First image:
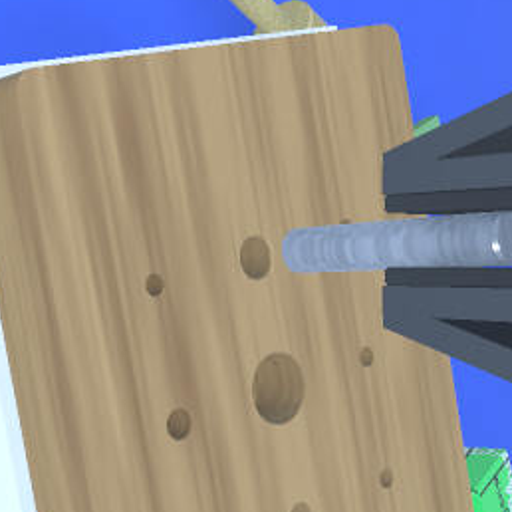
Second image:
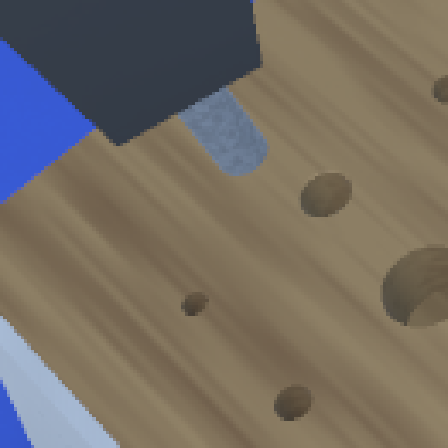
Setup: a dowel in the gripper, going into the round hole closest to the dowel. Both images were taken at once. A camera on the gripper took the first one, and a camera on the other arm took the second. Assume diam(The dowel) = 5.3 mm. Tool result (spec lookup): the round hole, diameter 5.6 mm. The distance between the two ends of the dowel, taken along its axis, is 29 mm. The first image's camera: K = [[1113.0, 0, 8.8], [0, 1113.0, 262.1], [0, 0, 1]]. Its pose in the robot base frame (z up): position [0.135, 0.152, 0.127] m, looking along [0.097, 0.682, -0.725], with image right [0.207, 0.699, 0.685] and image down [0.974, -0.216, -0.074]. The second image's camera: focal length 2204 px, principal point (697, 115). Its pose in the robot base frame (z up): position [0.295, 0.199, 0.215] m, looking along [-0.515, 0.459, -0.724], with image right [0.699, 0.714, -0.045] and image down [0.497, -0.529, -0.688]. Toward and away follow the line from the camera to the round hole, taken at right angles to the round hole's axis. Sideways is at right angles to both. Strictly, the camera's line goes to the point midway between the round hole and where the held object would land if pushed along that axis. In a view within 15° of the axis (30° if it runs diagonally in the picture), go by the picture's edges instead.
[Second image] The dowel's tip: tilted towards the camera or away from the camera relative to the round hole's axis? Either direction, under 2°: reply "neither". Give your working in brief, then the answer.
If it were straight, the dowel would be seen about 41° from end-on
It's seen about 41° from end-on
Its rear end leans 41 - 41 = 0°
Answer: neither

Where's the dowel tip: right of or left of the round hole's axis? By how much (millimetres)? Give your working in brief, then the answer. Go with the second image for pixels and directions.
Tip at (244, 155), round hole at (325, 193)
Gap along the axis ≈ 11.4 mm
Pushed straight in, it lands at (283, 216)
Its miss has a component of 47.3 px left
Scale that way ≈ 9.76 px/mm
Offset = 47.3 / 9.76 = 4.8 mm
Answer: left, 4.8 mm
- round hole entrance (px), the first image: (256, 257)
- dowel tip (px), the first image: (296, 250)
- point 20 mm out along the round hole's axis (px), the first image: (383, 250)
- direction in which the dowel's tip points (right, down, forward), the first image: [-0.48, 0.03, 0.88]
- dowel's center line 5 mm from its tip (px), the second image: (223, 128)
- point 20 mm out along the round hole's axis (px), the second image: (257, 82)
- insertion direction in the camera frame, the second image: [0.19, 0.57, 0.80]
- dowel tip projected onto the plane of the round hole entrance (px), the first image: (228, 254)

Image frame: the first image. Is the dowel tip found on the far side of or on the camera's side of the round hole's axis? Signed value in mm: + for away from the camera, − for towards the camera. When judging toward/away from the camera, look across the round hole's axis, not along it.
-4.8

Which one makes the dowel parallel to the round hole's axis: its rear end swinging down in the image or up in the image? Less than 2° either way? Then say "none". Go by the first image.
none
